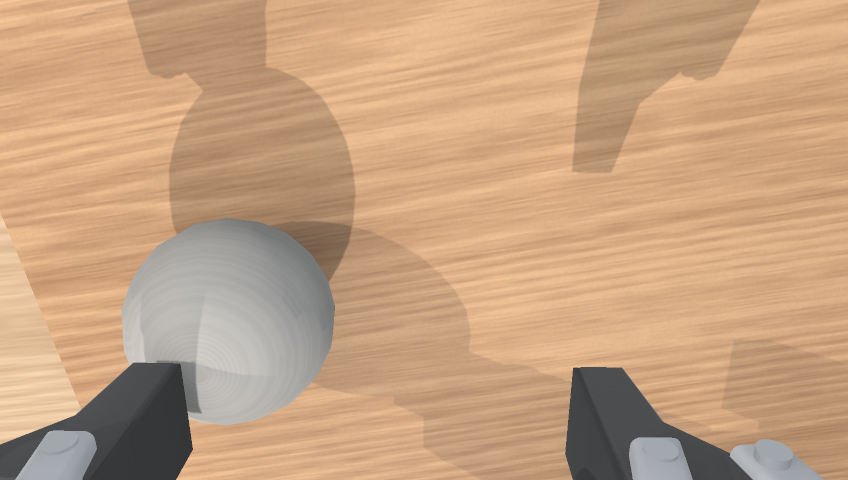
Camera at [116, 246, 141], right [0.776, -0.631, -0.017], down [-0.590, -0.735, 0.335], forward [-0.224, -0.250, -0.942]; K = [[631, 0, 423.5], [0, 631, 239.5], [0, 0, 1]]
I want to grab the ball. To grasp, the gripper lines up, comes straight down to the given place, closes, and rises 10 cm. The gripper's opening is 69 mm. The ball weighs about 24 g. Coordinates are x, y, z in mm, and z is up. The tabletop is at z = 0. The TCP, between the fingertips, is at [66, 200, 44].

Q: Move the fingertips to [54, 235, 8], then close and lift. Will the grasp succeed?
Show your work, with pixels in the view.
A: Open fingertips: [96, 239] and [401, 241]
Their height above the table: 8 mm
Way in: clear.
The fingers overlap it by 34 mm from their tips.
Width at the pads: 41 mm
Once gripped, the pads press on it about 10° from head-on.
Weight: about 24 g
Center of mass: [233, 319], 13 mm horizontally from the middle of where it's gripped
The pads can hold that.
Answer: Yes.

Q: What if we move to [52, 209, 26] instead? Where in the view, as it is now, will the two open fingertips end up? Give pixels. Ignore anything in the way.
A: [142, 364] and [470, 367]

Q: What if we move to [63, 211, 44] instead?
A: [128, 372] and [517, 376]
